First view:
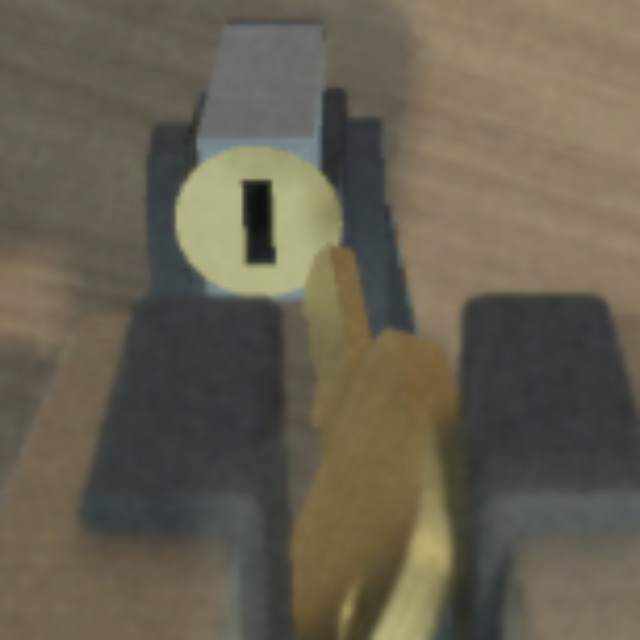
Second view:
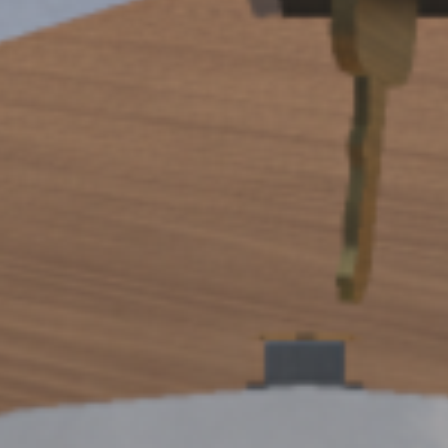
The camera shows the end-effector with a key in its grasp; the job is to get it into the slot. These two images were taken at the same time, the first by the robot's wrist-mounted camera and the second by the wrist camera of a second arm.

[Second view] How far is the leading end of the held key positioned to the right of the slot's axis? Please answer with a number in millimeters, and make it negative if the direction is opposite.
+5.0

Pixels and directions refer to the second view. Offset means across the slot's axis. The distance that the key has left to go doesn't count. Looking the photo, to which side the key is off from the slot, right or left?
Right

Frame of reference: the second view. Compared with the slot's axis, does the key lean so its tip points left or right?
Left

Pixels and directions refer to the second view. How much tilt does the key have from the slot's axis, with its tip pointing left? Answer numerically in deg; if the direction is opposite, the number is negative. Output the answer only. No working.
+5

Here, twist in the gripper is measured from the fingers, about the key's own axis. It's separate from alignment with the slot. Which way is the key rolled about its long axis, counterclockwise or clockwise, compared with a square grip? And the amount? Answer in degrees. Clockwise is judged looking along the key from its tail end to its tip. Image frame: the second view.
20° clockwise

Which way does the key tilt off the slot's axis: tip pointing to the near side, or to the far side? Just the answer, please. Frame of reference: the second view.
Near side

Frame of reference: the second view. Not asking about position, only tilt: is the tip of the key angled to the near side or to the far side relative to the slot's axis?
Near side

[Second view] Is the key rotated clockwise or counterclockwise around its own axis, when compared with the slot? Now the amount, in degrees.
20° clockwise

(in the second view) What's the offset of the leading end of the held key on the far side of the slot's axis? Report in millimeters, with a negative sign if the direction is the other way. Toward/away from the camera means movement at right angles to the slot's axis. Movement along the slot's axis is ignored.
-2.0

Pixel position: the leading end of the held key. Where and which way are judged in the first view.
(322, 269)

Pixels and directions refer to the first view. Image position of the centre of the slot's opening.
(258, 223)

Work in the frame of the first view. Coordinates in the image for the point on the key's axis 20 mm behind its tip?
(343, 404)

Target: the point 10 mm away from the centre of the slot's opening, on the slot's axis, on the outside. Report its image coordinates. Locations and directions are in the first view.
(250, 283)

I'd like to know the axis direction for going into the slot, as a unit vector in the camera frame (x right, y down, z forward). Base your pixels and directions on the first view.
[-0.01, -0.51, 0.86]

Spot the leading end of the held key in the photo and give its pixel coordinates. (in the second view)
(349, 302)

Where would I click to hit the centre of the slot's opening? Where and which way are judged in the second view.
(305, 337)

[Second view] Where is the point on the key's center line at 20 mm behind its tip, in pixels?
(366, 127)

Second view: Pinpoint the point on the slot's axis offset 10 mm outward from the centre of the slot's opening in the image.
(305, 250)

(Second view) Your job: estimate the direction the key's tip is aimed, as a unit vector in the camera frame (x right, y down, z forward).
[-0.10, 1.00, -0.03]

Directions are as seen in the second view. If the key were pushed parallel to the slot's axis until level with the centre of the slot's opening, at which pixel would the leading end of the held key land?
(349, 338)

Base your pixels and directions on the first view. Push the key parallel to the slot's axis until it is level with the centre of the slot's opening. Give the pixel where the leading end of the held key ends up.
(324, 246)

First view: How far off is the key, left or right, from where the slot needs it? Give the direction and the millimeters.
5.2 mm right

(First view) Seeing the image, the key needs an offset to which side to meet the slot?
The left
